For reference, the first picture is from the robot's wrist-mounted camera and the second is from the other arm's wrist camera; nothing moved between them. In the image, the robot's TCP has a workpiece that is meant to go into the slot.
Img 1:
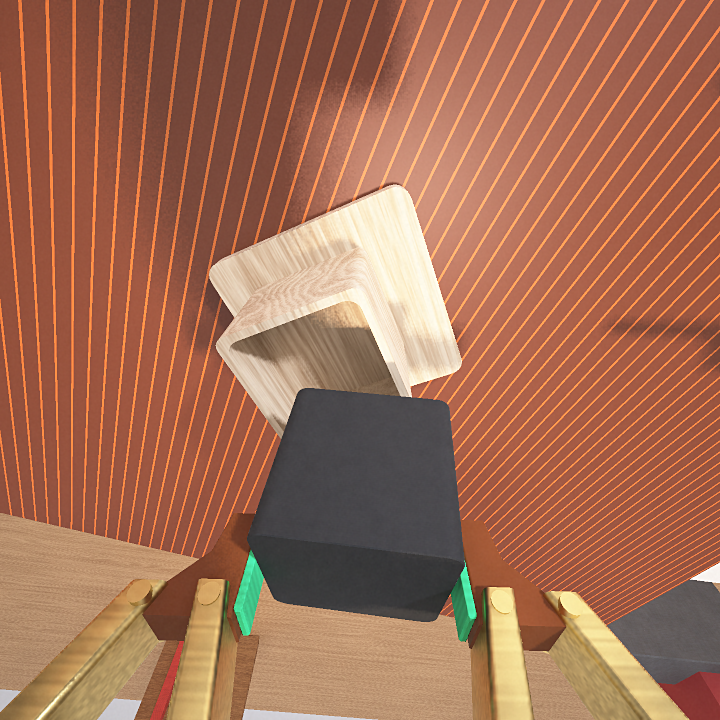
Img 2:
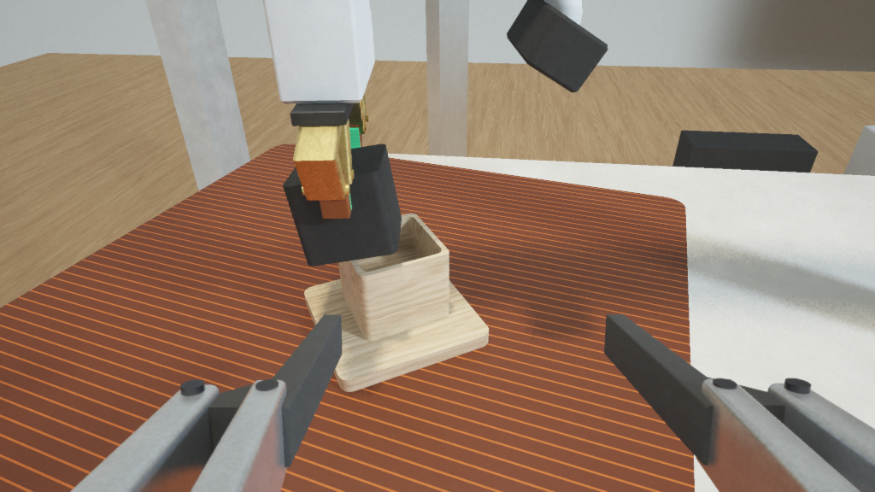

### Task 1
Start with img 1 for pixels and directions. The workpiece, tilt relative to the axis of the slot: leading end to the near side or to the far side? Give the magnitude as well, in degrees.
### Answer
Near side, 9°
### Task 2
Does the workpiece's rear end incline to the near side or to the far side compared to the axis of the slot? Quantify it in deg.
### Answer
Far side, 9°
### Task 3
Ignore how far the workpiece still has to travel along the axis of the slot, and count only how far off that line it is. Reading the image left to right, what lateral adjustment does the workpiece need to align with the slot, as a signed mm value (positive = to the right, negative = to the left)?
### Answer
-19.8 mm
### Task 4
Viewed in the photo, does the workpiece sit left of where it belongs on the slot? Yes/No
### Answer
No
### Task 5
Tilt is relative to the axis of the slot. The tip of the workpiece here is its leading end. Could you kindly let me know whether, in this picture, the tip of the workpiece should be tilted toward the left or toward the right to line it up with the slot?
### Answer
The tip should be tilted toward the left.
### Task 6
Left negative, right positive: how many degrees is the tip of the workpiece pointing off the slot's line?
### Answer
4°
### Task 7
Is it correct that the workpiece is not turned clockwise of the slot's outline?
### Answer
No
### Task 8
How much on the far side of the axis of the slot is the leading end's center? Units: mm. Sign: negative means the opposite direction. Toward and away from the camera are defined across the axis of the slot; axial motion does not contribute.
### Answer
14.6
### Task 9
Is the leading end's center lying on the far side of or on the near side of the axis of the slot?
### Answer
Far side
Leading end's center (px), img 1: (370, 440)
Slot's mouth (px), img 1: (319, 379)
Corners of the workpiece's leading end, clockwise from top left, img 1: (295, 385), (452, 400), (429, 484), (308, 471)
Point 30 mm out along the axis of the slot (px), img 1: (306, 441)
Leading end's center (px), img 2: (357, 239)
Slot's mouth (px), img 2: (389, 241)
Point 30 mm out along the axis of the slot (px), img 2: (386, 196)
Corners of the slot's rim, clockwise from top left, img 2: (338, 232), (411, 215), (444, 251), (363, 273)
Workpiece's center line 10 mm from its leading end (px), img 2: (353, 223)
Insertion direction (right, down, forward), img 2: [0.01, 0.85, 0.53]
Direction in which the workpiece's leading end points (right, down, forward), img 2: [0.16, 0.88, 0.45]
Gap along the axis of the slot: 13.1 mm
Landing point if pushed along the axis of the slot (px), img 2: (359, 259)
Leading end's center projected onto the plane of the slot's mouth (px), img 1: (370, 415)
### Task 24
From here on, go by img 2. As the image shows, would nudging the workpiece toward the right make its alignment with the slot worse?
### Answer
No
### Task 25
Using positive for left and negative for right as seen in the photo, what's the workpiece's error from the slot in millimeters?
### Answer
+18.2 mm
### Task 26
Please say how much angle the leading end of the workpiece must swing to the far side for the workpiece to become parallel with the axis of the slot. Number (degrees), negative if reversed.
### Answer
6
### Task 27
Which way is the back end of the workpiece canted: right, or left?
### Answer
It's canted left.
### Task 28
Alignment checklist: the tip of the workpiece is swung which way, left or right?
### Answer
right
